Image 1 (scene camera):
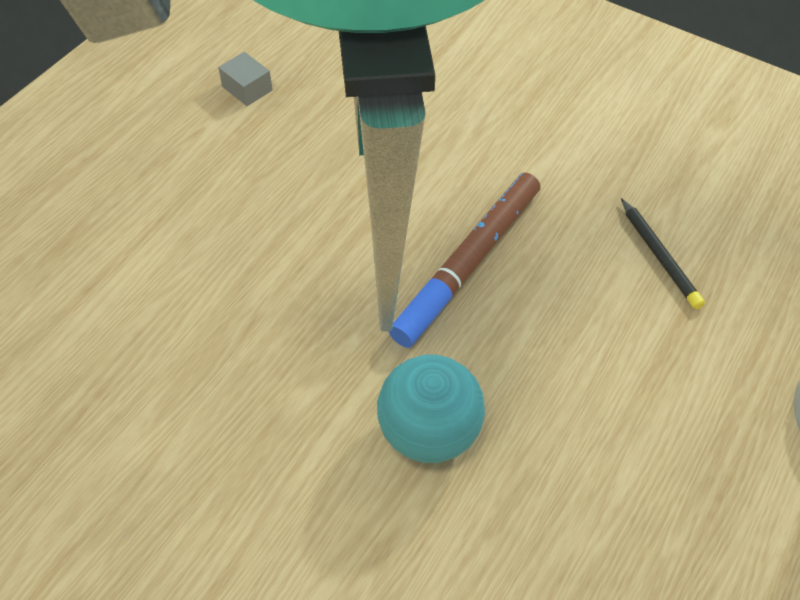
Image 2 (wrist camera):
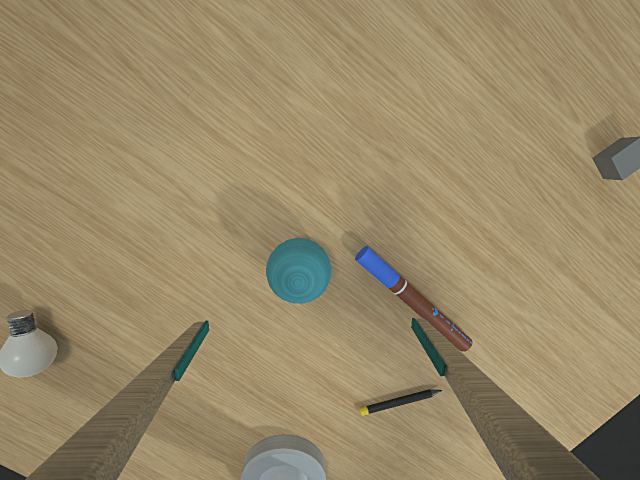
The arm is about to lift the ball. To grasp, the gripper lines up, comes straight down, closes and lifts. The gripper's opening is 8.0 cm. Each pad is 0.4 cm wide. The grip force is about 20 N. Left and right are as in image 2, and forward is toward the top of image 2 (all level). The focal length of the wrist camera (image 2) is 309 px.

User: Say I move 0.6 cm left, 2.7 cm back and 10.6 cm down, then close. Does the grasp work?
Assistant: No.

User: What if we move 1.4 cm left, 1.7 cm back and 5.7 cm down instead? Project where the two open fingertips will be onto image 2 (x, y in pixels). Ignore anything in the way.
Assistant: [218, 301] and [355, 299]

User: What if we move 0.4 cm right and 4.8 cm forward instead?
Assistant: [209, 202] and [433, 202]

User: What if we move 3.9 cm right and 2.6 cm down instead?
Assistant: [309, 295] and [474, 293]

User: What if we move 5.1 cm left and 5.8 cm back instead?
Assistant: [101, 446] and [286, 442]
